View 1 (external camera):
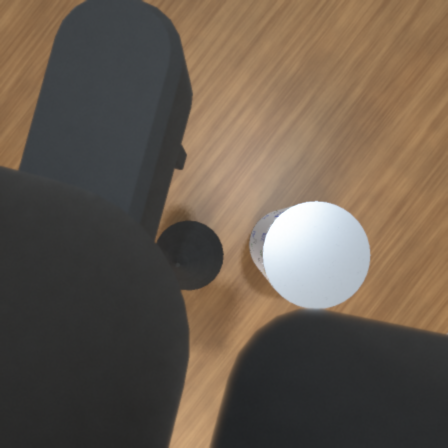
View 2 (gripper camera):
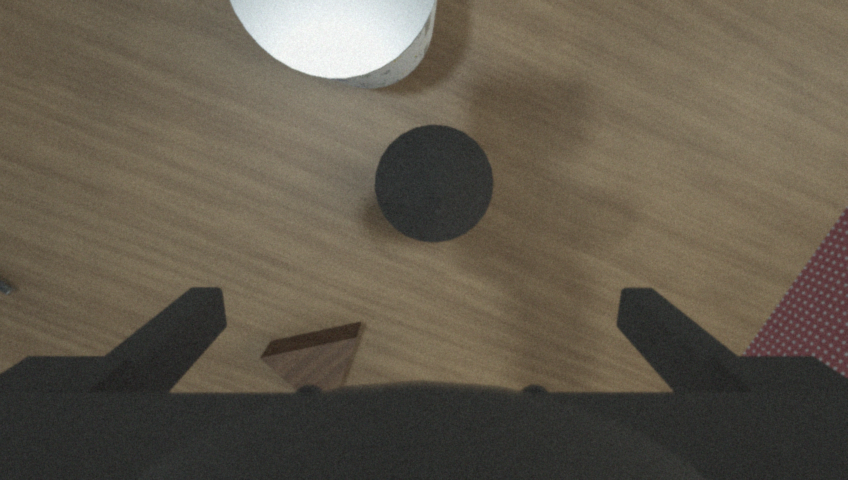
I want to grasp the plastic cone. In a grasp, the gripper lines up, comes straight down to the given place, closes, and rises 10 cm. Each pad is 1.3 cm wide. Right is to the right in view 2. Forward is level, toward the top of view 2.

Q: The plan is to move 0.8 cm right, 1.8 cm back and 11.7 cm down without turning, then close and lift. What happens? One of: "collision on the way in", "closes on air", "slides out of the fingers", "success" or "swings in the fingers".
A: closes on air
